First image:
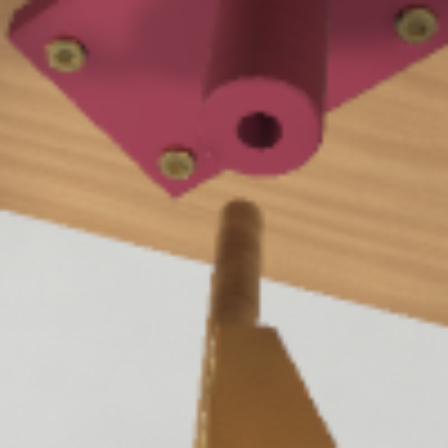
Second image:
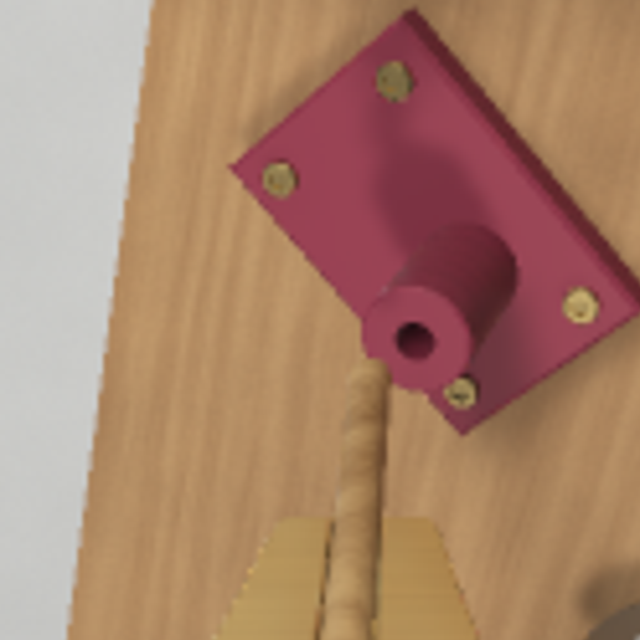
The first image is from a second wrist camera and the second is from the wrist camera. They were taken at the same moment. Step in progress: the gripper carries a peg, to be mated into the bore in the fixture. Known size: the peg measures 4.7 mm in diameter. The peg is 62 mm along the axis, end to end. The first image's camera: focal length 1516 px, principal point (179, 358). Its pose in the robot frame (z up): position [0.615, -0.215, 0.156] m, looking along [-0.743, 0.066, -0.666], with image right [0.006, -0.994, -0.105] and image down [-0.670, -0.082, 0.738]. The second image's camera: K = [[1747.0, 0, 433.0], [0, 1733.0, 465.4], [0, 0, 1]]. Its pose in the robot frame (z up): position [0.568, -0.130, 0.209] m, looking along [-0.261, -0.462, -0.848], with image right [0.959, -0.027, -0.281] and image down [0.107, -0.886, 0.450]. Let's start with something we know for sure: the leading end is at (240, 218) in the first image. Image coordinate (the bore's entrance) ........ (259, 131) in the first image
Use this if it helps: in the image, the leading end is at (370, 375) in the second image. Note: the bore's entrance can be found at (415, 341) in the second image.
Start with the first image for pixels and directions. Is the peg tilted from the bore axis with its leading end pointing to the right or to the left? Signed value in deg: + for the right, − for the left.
-1
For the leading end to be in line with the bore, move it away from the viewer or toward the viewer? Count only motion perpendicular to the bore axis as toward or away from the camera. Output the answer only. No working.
toward
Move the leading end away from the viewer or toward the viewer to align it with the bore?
toward
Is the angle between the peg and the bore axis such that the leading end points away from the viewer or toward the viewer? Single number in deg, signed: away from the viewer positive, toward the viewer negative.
16
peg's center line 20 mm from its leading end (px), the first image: (232, 317)
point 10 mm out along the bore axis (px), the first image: (252, 193)
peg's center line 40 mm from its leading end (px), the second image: (353, 568)
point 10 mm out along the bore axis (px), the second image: (389, 376)
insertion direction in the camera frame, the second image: [0.28, -0.45, 0.85]
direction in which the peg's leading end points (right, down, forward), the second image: [0.01, -0.49, 0.87]
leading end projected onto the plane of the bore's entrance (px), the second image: (403, 332)
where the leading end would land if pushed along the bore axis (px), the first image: (249, 140)
